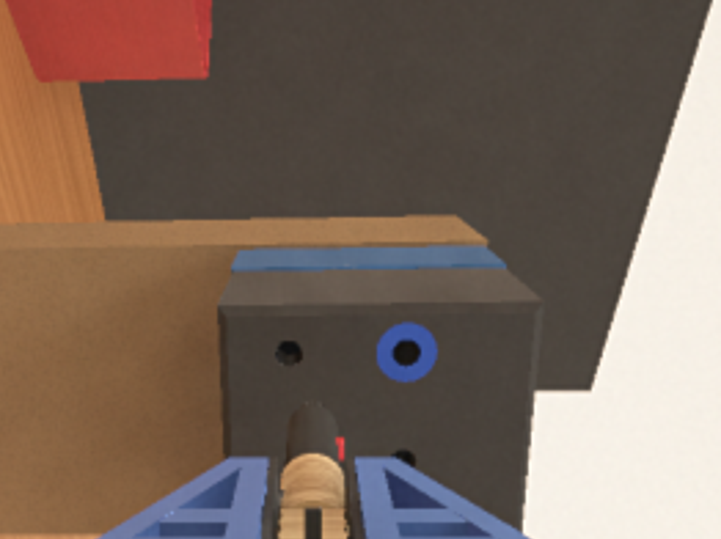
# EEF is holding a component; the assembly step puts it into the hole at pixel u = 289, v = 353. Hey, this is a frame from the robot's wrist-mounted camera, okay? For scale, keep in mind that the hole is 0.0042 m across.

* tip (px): [312, 411]
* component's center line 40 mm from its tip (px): [312, 529]
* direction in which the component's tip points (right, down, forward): [0.05, -0.37, 0.93]
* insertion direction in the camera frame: [0.05, -0.37, 0.93]
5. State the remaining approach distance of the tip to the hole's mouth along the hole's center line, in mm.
Hard to tell when looking along the axis: about 5 to 21 mm. A look from the side would help.
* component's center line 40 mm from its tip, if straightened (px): [312, 529]
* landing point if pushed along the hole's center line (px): [312, 392]
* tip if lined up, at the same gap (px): [287, 370]
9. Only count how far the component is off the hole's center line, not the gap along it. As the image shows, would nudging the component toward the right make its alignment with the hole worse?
Yes
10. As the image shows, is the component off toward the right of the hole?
Yes
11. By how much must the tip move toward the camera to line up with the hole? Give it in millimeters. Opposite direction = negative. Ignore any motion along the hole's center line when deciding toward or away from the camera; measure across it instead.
6.2
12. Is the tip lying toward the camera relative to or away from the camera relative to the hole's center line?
away
